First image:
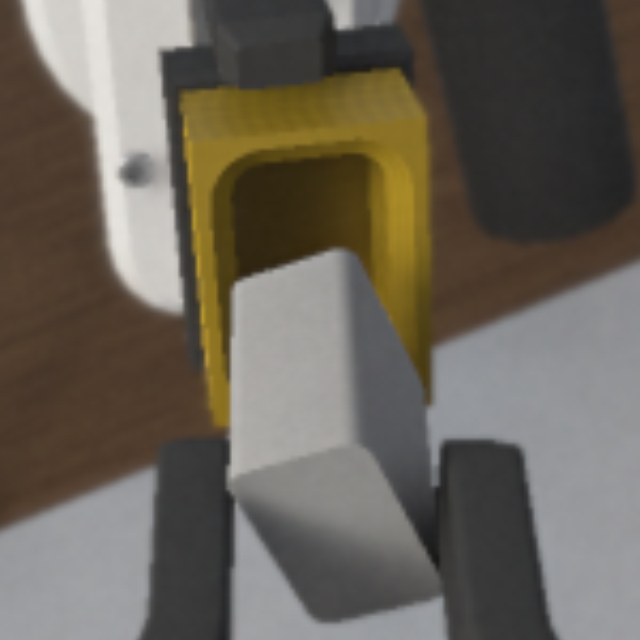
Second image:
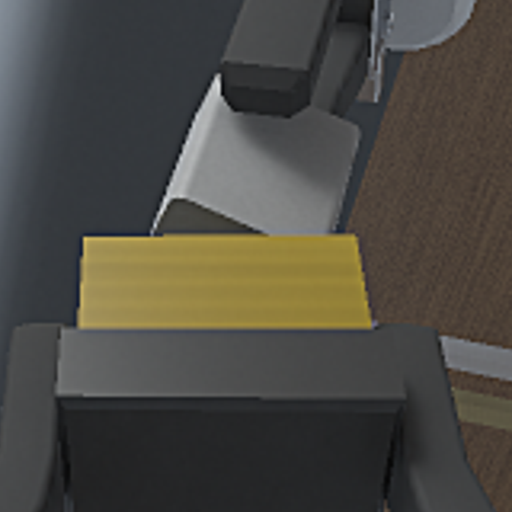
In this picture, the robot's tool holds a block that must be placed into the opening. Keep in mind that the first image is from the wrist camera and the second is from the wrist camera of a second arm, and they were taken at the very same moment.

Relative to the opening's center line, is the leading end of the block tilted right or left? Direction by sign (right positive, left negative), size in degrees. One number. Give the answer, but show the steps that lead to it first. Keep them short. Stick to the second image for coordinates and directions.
Leading end at (233,254)
20 mm back along its center line: (272,135)
If it were straight, that would be at (226,145)
The difference has a component of 46.4 px right
At about 8.28 px/mm, that's 46.4 / 8.28 = 5.6 mm
Its back end leans asin(5.6 / 20) = 16° that way, so its leading end points left
Answer: -16

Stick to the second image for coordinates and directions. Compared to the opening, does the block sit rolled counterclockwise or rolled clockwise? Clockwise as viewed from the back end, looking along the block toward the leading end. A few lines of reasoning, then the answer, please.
Across its leading end, its midline runs from (158,221) to (310,288)
Matched to the opening, that would run from (154,239) to (317,271)
So it's rolled about 20° counterclockwise
Answer: counterclockwise

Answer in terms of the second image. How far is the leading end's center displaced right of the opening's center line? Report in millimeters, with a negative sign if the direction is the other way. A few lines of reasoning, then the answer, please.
Leading end at (233,254), opening at (215,303)
Gap along the axis ≈ 7.9 mm
Pushed straight in, it lands at (237,304)
Its miss has a component of 21.9 px right
Scale that way ≈ 9.38 px/mm
Offset = 21.9 / 9.38 = 2.3 mm
Answer: 2.3

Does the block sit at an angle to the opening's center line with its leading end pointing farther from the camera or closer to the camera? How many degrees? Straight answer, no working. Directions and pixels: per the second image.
5° farther

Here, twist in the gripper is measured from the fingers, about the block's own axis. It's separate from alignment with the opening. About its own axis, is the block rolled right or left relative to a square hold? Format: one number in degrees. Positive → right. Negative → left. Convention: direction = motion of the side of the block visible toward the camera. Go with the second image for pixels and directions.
23
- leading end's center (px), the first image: (329,342)
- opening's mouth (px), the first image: (316,279)
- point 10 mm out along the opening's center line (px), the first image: (331,329)
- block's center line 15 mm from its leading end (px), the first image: (336,474)
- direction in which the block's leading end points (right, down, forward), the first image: [0.09, -0.68, 0.73]
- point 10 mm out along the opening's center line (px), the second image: (212,242)
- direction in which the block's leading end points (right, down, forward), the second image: [-0.35, 0.73, -0.59]
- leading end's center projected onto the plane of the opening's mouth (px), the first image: (317,303)

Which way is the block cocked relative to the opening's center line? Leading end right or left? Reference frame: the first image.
right
